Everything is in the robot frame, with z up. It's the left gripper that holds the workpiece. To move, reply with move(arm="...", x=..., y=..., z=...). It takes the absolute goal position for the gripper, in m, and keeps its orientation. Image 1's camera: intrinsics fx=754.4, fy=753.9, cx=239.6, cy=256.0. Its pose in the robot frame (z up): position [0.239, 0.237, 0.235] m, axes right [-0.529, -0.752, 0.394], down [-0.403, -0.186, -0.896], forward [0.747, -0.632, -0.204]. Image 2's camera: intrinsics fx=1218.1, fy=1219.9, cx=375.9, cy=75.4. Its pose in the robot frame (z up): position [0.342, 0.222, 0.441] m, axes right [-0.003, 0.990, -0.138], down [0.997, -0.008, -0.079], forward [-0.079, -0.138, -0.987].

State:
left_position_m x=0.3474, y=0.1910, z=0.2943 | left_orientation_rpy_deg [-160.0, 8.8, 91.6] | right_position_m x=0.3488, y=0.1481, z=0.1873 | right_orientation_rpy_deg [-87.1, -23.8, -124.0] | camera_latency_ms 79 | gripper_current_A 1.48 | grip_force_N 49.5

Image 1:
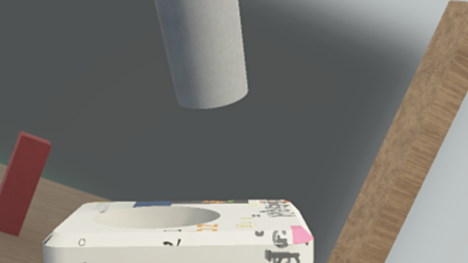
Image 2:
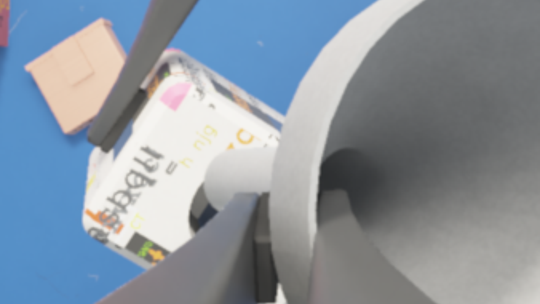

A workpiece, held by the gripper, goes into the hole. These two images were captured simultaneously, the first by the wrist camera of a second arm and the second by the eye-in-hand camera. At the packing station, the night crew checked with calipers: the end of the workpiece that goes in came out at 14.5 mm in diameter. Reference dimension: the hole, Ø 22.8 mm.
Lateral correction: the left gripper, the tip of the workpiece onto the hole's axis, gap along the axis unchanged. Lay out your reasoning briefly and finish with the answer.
Now at x=0.3474, y=0.1910, z=0.2943
Move by x=0.0119, y=0.0035, z=-0.0042
x: 0.3474 + 0.0119 = 0.3593
y: 0.1910 + 0.0035 = 0.1945
z: 0.2943 - 0.0042 = 0.2901
Final answer: move(arm="left", x=0.3593, y=0.1945, z=0.2901)
